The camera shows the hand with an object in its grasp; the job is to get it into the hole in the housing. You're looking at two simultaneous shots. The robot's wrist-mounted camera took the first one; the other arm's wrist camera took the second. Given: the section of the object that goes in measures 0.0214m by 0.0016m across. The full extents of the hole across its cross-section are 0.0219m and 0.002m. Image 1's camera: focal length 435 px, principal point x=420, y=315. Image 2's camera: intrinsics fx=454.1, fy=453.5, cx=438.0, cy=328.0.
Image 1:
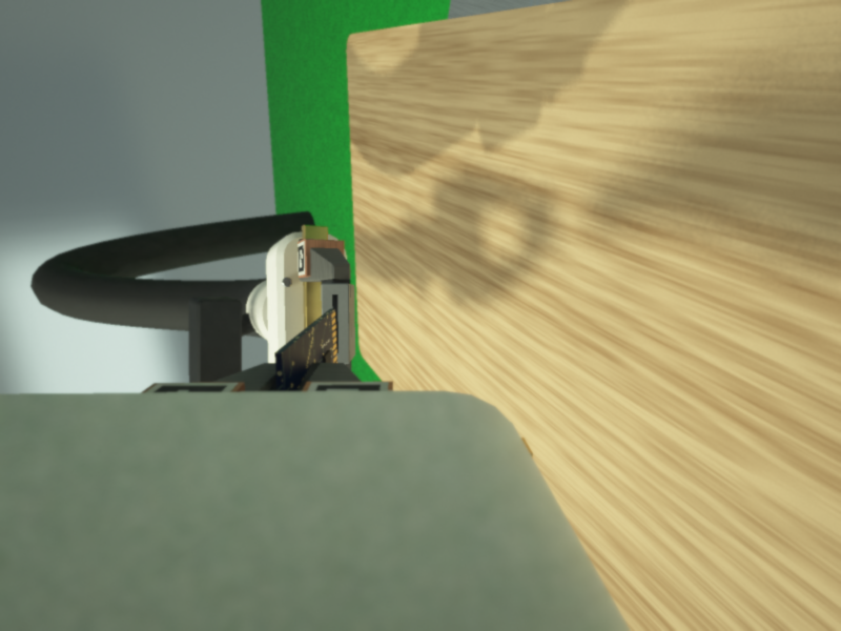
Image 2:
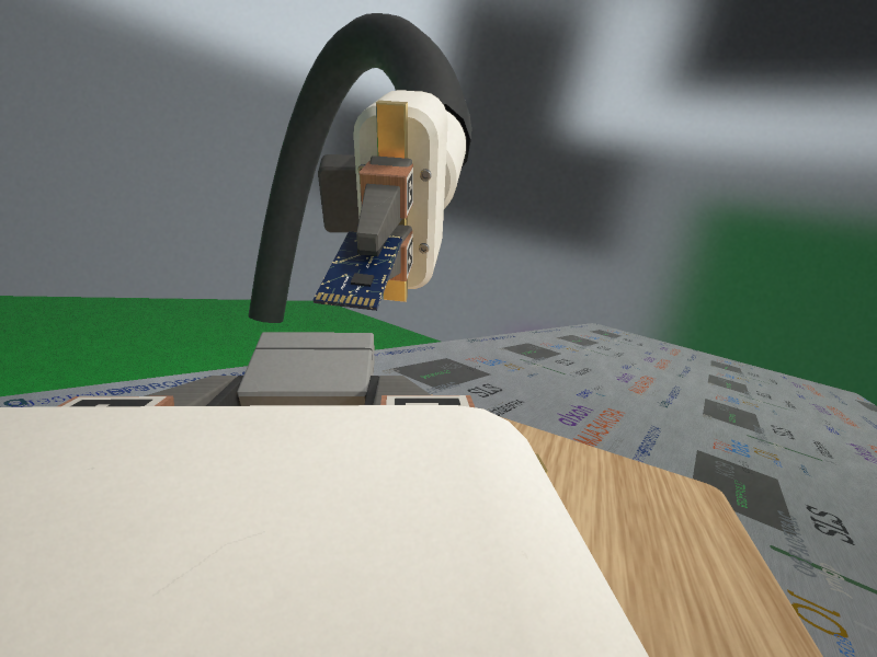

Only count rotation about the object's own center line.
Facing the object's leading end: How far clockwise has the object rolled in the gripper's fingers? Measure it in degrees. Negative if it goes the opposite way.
1
